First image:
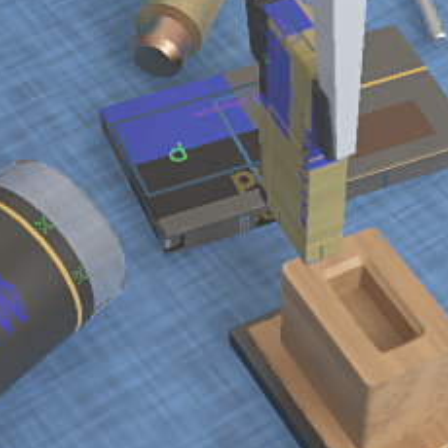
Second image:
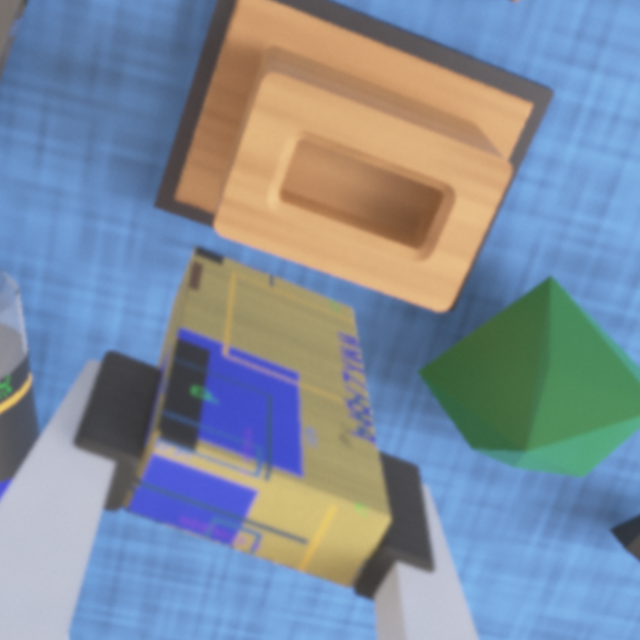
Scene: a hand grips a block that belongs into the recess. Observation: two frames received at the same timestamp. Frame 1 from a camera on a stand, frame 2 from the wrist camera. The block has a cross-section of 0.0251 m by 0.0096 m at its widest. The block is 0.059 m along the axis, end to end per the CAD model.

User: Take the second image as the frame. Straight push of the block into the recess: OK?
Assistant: Not yet. Twist the block 3° counterclockwise, as seen from its back end. Move the block 17.1 mm right and 7.2 mm closer to the camera. Then push it straight in.
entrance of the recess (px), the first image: (371, 303)
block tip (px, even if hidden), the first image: (300, 224)
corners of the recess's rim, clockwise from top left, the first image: (325, 275), (363, 259), (419, 331), (381, 348)
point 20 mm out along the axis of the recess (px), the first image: (376, 249)
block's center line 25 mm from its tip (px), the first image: (302, 149)
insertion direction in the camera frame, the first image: [0.01, 0.62, 0.79]
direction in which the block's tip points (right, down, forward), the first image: [0.01, 0.62, 0.79]
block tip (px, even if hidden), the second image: (263, 303)
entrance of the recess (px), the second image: (361, 198)
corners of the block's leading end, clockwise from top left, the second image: (198, 247), (348, 308), (325, 356), (178, 298)
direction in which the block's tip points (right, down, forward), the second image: [-0.03, -0.46, 0.89]
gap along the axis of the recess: 24.7 mm
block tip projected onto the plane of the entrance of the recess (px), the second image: (265, 251)
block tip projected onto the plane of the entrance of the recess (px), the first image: (298, 291)

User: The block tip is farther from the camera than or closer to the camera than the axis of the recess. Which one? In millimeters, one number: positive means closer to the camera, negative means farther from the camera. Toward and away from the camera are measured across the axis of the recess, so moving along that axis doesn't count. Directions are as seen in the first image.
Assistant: -2.4

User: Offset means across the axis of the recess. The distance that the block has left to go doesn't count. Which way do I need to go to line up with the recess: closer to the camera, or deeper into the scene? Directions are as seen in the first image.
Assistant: Closer to the camera.

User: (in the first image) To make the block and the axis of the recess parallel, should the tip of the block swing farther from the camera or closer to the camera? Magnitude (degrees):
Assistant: 0°

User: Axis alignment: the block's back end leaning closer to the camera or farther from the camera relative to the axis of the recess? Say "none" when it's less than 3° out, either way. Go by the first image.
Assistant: none
